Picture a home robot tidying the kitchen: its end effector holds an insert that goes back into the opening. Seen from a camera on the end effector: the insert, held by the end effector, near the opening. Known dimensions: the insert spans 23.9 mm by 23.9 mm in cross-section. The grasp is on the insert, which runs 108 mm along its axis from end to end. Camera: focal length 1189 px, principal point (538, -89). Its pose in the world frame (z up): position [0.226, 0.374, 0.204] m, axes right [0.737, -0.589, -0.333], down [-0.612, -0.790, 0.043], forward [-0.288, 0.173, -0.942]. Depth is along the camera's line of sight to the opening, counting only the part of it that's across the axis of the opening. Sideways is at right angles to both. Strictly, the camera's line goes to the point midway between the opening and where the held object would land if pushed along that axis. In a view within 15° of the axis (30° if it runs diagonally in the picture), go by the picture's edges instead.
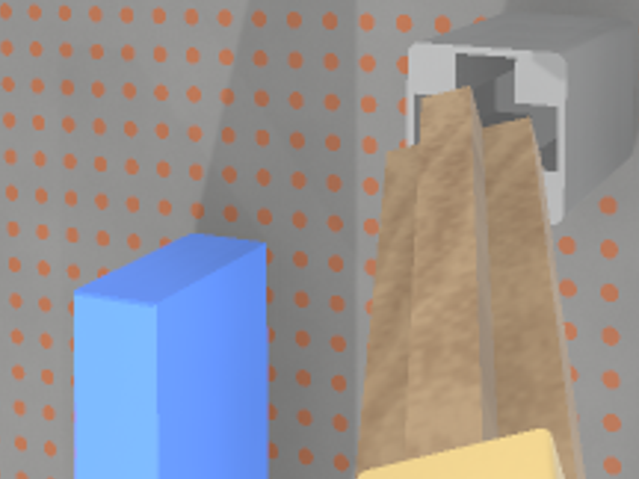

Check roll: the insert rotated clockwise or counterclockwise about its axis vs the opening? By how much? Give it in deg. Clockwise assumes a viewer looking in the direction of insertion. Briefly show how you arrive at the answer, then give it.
Across its tip, its midline runs from (393, 172) to (535, 137)
Matched to the opening, that would run from (390, 159) to (537, 150)
So it's rolled about 12° counterclockwise
Answer: Counterclockwise, 12°
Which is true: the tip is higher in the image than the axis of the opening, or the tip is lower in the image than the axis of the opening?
Lower
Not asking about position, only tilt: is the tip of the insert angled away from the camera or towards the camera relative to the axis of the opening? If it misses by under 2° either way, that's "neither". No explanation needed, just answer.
Away
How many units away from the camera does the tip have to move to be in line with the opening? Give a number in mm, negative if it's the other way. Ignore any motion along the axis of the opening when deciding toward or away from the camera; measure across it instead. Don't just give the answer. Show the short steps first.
Tip at (464, 155), opening at (484, 132)
Gap along the axis ≈ 15.4 mm
Pushed straight in, it lands at (498, 134)
Its miss has a component of 11.7 px towards the camera
Scale that way ≈ 5.18 px/mm
Offset = 11.7 / 5.18 = 2.3 mm
Answer: 2.3
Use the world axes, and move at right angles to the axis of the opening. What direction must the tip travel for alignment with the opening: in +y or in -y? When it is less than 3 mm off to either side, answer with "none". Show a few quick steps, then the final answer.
Move down in the image ≈ -1.7 mm, along [-0.11, -0.99, 0.00]
Move away from the camera ≈ 2.3 mm, along [-0.99, 0.11, 0.00]
y: -1.7 × -0.99 + 2.3 × 0.11 = 1.9 mm
Answer: none
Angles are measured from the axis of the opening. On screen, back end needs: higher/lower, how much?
Higher, 26°
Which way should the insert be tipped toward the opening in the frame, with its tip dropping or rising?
dropping
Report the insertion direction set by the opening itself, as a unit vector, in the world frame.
[0.00, 0.00, -1.00]
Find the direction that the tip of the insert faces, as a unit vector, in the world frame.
[-0.12, 0.46, -0.88]
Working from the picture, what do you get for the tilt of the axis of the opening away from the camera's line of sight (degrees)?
26°
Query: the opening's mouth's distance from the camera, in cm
21.4 cm
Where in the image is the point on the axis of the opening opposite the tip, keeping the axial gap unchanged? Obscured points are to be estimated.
(448, 152)
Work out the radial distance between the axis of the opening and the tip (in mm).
2.8 mm
